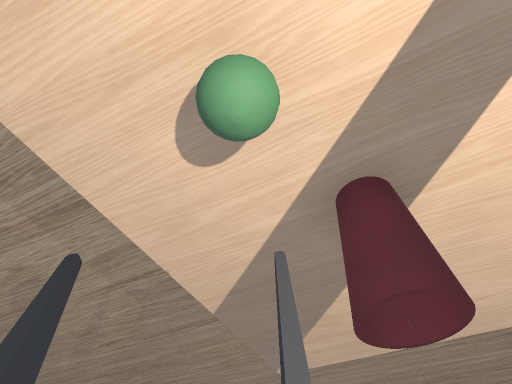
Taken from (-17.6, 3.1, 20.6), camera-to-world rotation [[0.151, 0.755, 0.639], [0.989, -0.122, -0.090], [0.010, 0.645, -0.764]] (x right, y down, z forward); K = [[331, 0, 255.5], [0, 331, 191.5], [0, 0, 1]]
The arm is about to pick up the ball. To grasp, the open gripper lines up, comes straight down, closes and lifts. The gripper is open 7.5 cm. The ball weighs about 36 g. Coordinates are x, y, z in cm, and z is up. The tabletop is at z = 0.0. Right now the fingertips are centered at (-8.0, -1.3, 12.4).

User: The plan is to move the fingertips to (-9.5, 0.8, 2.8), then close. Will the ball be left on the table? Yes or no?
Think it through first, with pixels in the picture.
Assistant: Open fingertips: (168, 104) and (298, 102)
Their height above the table: 2.8 cm
Way in: clear.
The fingers overlap it by 2.1 cm from their tips.
Width at the pads: 4.7 cm
Once gripped, the pads press on it about 10° from head-on.
Weight: about 36 g
Center of mass: (238, 99), 0.1 cm horizontally from the middle of where it's gripped
The pads can hold that.
Answer: No

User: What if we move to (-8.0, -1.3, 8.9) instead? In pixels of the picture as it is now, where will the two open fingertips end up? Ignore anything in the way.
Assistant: (109, 198) and (270, 196)

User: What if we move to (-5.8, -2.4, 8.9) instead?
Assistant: (108, 231) and (255, 230)

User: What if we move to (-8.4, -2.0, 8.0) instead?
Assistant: (100, 181) and (255, 179)

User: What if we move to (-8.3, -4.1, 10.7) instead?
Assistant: (31, 227) and (207, 225)

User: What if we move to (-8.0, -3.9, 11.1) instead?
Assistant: (34, 239) and (211, 237)

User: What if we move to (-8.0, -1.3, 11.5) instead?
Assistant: (88, 240) and (273, 238)
